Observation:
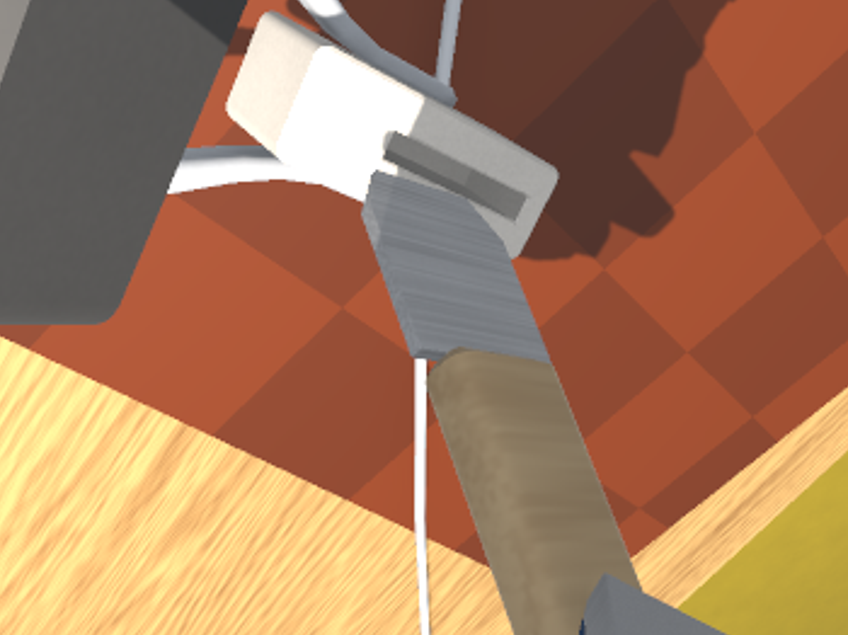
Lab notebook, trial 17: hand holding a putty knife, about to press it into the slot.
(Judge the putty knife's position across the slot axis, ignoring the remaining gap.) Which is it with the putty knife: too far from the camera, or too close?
Too close to the camera, 13.7 mm.
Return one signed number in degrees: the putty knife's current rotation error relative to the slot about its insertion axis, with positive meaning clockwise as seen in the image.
-3
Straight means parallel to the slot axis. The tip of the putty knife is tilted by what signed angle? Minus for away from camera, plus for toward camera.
+15°
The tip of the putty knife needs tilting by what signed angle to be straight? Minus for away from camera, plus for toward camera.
-15°
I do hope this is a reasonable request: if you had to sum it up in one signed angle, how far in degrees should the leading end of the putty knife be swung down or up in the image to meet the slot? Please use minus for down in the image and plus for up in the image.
-28°
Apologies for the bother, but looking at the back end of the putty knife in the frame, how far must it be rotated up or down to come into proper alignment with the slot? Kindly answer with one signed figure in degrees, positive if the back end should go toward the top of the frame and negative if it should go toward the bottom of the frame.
+28°
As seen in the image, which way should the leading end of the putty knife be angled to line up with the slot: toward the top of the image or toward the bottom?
bottom
